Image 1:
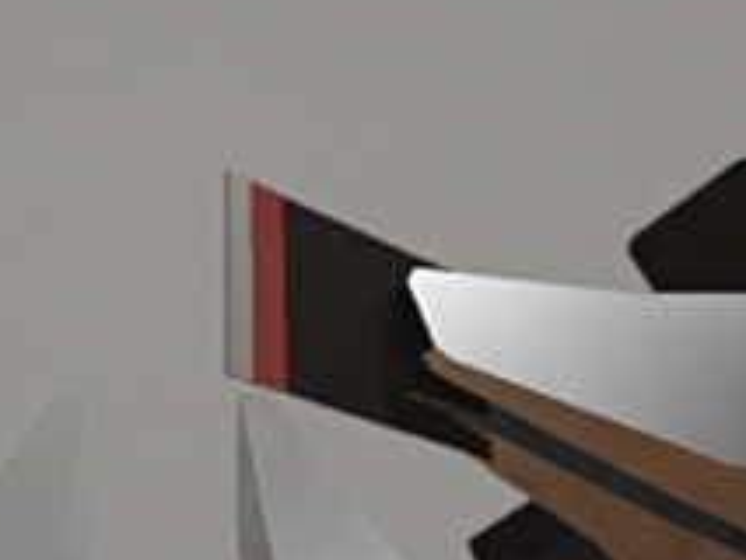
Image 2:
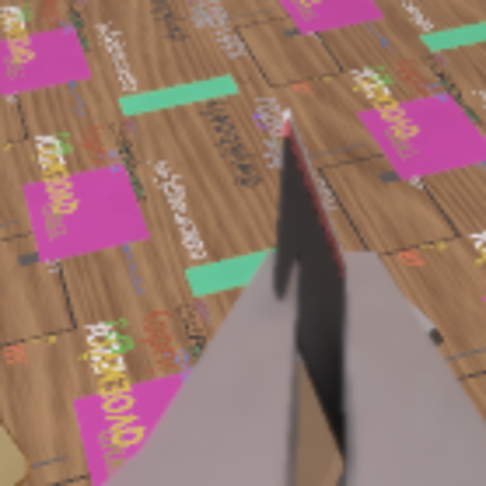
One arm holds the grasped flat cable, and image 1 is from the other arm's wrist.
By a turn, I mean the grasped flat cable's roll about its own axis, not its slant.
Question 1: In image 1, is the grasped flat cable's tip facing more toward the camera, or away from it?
toward
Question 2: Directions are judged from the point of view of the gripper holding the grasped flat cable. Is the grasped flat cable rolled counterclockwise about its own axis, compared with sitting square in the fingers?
yes
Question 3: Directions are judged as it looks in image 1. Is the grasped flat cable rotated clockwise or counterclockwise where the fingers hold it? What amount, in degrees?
clockwise, 20 degrees
